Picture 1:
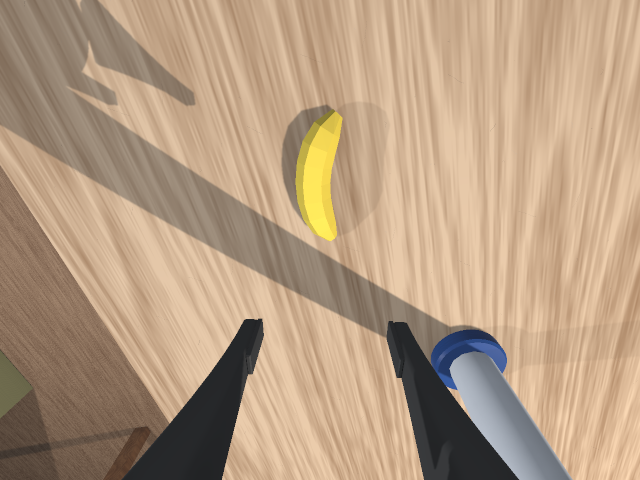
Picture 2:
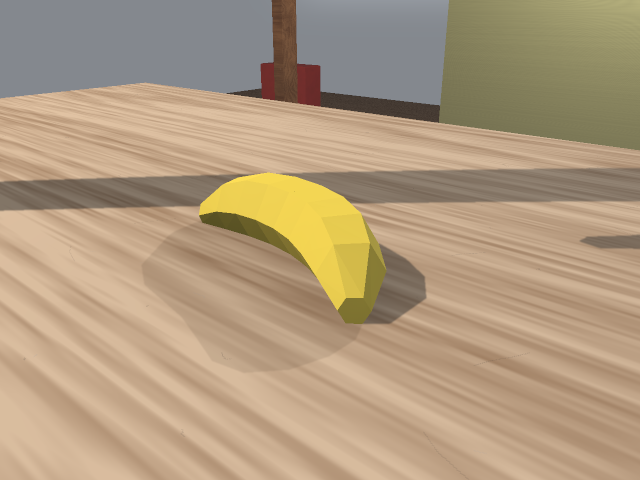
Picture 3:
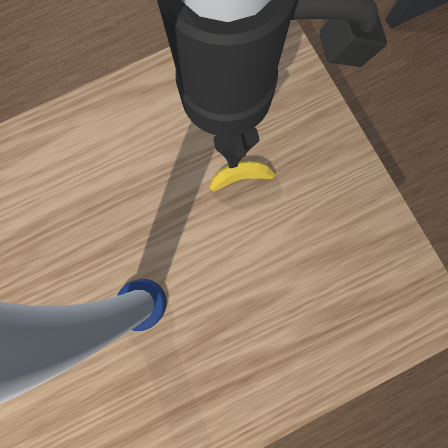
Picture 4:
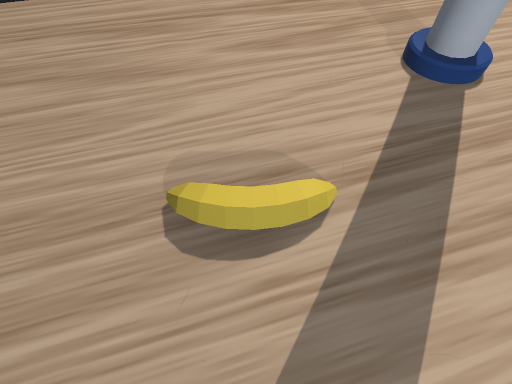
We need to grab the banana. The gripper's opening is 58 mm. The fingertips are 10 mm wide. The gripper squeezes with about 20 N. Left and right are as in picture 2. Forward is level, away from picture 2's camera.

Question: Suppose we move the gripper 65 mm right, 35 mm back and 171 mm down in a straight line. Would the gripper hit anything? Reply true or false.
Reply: true
